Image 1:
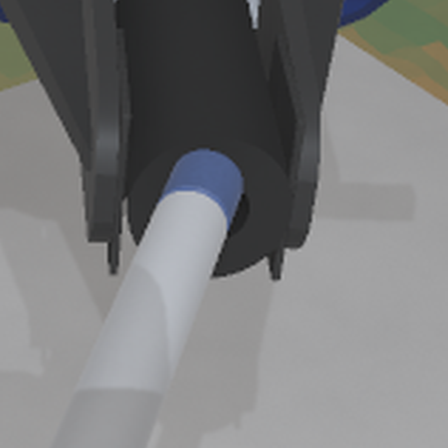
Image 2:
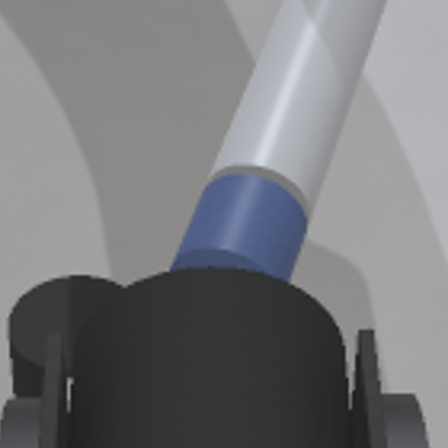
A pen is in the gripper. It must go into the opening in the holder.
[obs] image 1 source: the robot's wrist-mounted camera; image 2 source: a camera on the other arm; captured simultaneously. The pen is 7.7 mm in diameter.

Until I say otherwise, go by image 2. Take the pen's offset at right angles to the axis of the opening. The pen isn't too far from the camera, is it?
No, it isn't.

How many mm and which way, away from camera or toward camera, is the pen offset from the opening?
4.7 mm toward the camera.

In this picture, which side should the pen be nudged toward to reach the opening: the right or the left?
It should be nudged toward the left.

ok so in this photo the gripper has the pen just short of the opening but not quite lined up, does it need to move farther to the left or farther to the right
farther to the left

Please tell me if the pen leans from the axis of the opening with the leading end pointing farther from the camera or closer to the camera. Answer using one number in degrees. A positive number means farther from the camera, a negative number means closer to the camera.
0

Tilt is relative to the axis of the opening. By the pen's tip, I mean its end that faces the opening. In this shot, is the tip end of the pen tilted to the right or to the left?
It's tilted to the left.

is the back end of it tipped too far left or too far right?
right
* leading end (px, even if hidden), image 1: [209, 177]
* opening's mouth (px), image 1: [209, 210]
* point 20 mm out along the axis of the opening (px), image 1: [227, 322]
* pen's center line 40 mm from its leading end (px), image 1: [113, 409]
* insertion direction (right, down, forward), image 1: [-0.01, -0.64, 0.77]
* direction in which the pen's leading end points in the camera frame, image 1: [0.28, -0.61, 0.75]
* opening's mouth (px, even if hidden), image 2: [209, 362]
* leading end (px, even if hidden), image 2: [219, 302]
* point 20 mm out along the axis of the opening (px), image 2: [205, 159]
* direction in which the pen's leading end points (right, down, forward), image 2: [-0.25, 0.62, -0.75]
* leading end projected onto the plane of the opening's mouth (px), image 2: [220, 313]
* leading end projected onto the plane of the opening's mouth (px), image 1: [208, 172]

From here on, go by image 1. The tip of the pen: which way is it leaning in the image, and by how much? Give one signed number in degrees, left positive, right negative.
-16°

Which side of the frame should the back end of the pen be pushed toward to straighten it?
Right

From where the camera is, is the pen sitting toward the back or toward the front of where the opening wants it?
front
